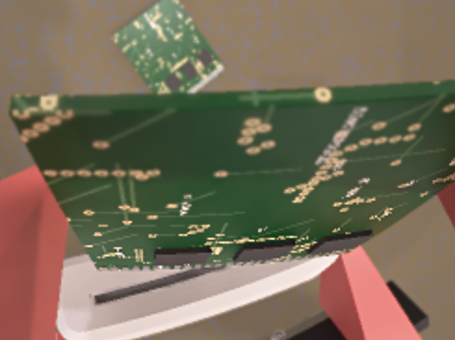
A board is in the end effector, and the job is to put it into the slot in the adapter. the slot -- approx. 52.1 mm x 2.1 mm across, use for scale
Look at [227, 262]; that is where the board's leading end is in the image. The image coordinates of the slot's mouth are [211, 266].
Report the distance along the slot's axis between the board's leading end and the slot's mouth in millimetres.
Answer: Can't tell exactly when looking along the axis: about 4 to 16 mm. A side view would help.

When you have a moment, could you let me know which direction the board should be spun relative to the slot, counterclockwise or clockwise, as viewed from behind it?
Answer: Counterclockwise

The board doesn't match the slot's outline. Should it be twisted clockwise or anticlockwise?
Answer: anticlockwise

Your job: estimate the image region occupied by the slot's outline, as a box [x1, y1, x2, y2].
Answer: [93, 223, 320, 304]

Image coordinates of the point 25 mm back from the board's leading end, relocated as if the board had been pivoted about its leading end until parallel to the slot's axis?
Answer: [246, 224]

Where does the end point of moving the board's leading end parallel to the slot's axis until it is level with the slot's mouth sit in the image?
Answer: [223, 270]

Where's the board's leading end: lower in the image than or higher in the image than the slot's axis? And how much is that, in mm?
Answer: 1.1 mm lower

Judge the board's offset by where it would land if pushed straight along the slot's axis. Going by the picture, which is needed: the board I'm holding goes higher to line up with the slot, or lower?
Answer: higher

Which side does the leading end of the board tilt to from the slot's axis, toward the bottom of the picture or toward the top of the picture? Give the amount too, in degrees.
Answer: 3° up

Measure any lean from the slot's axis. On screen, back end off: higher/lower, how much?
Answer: Lower, 3°

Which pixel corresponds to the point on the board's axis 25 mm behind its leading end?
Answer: [251, 232]

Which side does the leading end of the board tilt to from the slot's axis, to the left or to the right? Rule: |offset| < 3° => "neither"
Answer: neither

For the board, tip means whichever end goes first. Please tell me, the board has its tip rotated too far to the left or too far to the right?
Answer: Too far to the left.

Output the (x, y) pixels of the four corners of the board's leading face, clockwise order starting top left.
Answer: [100, 262], [344, 246], [345, 253], [100, 270]
